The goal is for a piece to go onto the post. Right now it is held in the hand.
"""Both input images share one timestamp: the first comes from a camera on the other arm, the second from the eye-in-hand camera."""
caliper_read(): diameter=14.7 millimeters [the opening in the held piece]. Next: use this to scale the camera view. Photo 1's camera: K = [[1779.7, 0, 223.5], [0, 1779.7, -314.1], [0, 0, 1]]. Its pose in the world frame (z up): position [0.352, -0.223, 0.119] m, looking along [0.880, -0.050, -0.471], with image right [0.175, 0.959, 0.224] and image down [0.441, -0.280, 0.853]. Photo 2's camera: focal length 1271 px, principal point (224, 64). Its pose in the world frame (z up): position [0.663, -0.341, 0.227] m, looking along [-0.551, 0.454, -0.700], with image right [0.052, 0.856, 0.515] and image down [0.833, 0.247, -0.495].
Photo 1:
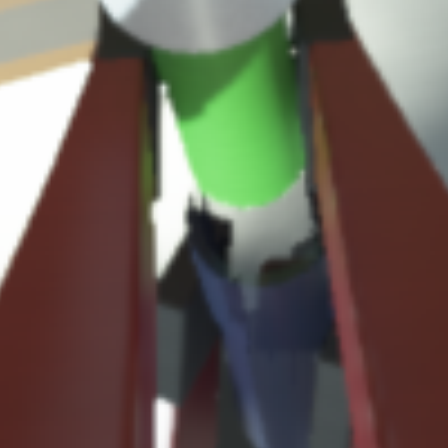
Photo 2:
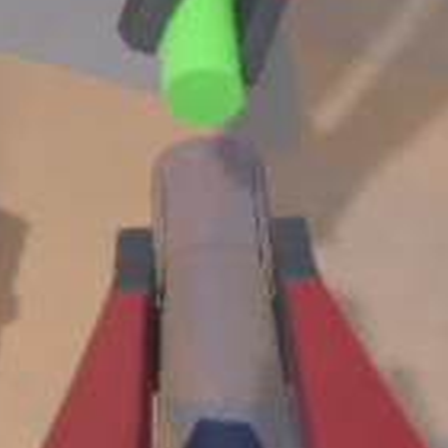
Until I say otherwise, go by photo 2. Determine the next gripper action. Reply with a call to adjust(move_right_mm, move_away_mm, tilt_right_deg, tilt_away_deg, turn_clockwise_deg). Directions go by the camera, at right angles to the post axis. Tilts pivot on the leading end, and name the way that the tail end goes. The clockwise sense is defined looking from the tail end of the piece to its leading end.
adjust(0.0, 0.0, 0, 0, 0)
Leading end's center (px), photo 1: (261, 211)
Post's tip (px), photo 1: (246, 148)
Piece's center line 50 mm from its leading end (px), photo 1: (295, 355)
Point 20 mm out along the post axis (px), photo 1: (263, 220)
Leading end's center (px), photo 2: (207, 173)
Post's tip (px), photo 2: (202, 96)
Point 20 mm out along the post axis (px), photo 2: (208, 185)
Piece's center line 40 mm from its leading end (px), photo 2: (222, 390)
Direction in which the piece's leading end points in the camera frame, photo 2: [-0.06, -0.69, 0.72]
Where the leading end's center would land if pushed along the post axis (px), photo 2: (202, 96)
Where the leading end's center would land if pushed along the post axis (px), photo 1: (246, 148)
